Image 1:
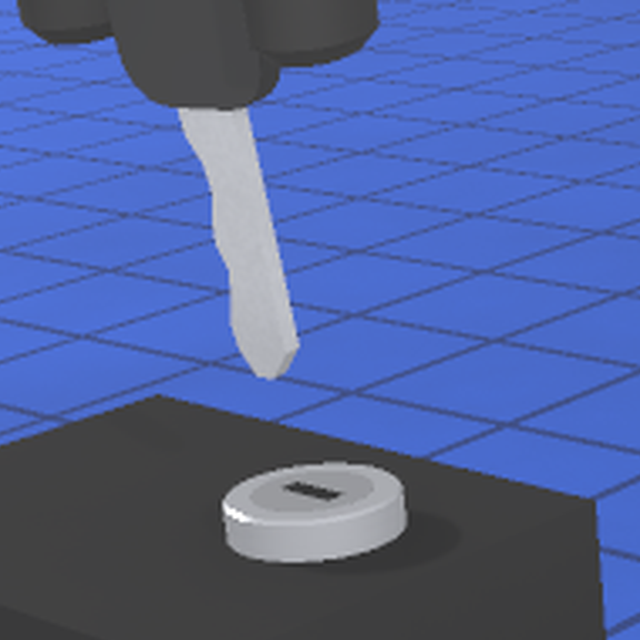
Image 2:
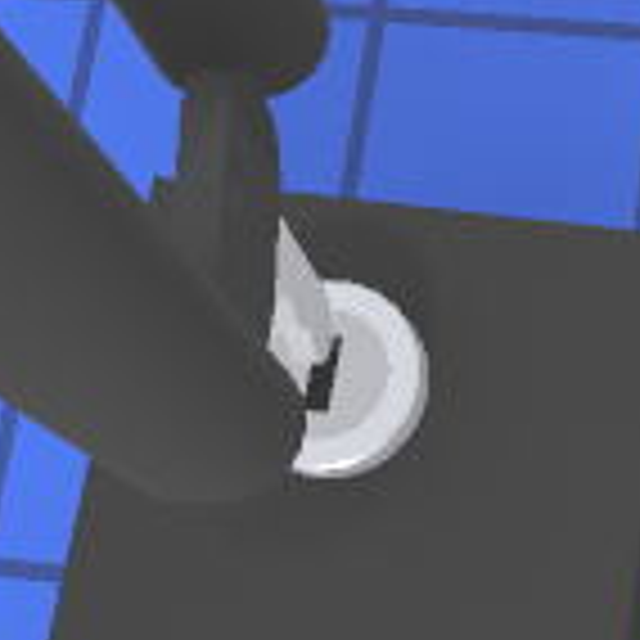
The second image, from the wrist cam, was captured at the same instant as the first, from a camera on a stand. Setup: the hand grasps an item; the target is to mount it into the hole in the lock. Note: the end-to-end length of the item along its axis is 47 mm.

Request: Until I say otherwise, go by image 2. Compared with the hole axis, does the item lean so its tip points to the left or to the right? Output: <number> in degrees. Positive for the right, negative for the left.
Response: -6
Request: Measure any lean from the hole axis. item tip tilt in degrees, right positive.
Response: -6
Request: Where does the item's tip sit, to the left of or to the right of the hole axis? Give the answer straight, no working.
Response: right
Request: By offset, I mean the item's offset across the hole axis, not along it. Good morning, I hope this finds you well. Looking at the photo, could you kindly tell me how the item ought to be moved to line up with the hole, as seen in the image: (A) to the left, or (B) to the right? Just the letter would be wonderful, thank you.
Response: A
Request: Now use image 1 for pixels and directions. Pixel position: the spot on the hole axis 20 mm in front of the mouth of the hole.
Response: (288, 309)
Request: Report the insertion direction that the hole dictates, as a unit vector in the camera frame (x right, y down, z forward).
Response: [0.05, 0.89, 0.45]
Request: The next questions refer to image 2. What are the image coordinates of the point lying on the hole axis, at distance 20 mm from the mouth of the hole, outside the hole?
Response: (261, 320)
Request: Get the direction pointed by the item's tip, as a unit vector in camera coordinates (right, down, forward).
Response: [-0.03, 0.25, 0.97]
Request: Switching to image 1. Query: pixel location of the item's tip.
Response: (272, 374)
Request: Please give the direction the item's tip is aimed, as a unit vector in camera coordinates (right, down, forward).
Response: [0.12, 0.84, 0.53]
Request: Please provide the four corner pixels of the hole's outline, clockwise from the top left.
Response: (278, 488), (297, 481), (346, 494), (327, 501)
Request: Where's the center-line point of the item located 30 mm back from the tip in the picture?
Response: (206, 87)
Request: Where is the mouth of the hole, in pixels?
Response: (312, 491)
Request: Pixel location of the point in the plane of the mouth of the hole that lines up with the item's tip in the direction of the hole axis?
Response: (289, 501)
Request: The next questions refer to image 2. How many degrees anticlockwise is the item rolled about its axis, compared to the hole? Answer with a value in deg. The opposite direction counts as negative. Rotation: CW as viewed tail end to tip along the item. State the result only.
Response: 8
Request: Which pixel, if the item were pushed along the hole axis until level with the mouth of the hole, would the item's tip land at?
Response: (357, 375)
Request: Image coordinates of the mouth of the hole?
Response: (322, 373)
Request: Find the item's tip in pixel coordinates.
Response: (318, 339)
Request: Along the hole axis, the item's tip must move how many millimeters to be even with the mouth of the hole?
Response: 14.0 mm
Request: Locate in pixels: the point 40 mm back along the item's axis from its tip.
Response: (222, 204)
